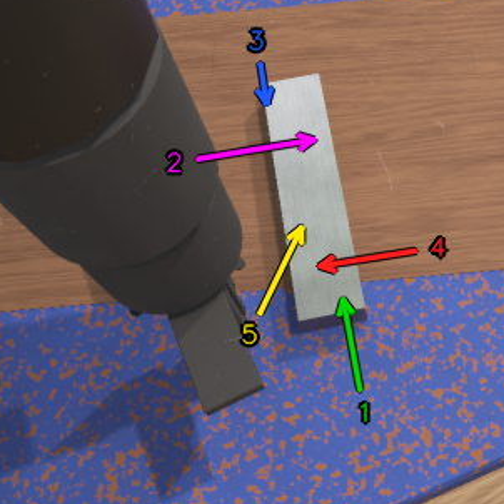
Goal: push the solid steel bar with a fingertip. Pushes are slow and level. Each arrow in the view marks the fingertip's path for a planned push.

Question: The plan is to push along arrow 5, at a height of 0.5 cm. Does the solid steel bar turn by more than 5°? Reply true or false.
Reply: true
